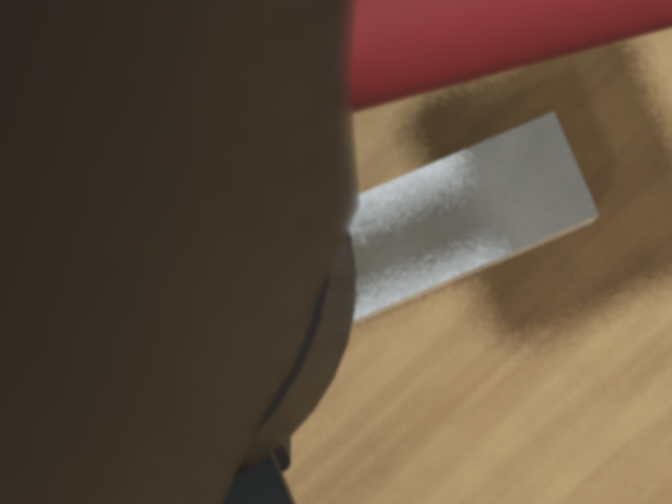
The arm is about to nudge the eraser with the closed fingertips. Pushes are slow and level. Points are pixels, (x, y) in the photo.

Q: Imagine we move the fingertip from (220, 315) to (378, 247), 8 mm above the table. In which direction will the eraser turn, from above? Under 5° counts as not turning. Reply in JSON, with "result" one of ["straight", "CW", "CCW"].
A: {"result": "straight"}
